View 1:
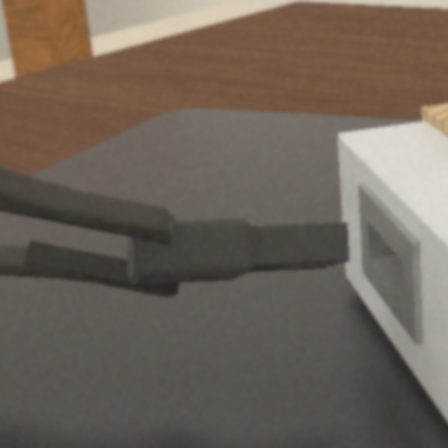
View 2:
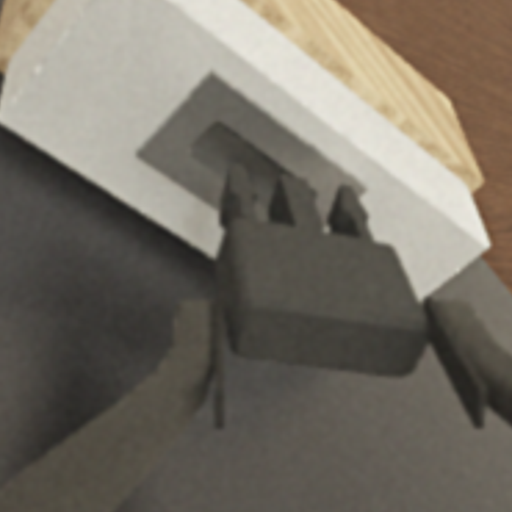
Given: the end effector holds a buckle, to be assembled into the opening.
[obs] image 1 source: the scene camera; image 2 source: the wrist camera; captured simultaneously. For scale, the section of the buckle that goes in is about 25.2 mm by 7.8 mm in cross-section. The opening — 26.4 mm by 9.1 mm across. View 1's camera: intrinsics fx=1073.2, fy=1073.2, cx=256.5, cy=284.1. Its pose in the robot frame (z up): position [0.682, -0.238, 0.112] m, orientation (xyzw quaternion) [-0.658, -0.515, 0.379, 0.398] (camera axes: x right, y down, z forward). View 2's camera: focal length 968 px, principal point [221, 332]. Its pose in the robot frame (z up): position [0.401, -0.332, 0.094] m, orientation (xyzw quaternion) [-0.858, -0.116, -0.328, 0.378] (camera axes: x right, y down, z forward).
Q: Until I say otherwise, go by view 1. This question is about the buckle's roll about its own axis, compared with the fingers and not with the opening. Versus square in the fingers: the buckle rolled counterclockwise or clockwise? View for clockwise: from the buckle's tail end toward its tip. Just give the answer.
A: clockwise
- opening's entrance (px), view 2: [254, 173]
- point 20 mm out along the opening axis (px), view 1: [293, 273]
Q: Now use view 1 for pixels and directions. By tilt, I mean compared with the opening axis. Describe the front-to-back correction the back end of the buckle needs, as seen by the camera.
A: Leaning away from the camera
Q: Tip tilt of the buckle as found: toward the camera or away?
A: As found, the tip is tilted 2° away from the camera.
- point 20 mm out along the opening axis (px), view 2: [263, 239]
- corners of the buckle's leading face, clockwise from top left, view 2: [230, 163], [353, 186], [338, 223], [219, 201]
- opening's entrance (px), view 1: [385, 259]
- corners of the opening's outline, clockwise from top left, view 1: [366, 219], [403, 262], [405, 303], [368, 257]
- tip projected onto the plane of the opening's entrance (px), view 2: [280, 159]
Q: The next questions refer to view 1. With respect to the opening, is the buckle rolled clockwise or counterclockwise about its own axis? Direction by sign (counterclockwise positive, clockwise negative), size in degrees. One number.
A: 25
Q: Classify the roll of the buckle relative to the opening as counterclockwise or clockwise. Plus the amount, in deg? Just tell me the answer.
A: 25° counterclockwise
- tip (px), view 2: [286, 194]
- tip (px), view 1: [335, 246]
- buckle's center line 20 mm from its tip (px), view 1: [240, 250]
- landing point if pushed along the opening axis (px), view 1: [386, 238]
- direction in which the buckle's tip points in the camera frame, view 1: [0.99, -0.05, 0.16]
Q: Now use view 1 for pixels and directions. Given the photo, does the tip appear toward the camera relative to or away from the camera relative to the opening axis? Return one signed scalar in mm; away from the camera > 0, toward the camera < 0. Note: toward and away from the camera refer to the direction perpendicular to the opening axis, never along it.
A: -4
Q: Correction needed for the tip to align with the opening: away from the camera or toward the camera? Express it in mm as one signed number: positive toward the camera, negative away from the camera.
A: -4
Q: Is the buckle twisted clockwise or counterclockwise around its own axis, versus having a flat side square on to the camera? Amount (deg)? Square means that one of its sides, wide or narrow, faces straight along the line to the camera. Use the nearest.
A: 4° counterclockwise
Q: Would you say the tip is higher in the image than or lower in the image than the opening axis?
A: higher
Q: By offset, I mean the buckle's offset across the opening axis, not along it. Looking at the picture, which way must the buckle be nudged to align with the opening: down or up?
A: Down
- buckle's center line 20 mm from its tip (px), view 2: [306, 256]
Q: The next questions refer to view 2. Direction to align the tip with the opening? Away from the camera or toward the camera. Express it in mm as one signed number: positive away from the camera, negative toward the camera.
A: 2
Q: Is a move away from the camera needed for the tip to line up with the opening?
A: yes
